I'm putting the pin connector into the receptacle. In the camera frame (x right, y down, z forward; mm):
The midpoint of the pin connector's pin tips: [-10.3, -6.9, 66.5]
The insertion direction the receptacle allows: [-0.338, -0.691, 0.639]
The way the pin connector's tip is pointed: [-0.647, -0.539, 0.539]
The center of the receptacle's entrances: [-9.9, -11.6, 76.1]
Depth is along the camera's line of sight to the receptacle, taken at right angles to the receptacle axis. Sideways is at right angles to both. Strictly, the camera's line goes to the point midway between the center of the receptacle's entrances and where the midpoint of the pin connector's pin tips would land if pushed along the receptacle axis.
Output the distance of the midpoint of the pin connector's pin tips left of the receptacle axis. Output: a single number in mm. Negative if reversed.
3

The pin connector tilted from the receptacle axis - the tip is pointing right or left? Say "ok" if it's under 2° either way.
Left

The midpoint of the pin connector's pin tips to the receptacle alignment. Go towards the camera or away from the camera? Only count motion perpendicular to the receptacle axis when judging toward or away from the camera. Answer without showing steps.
Away
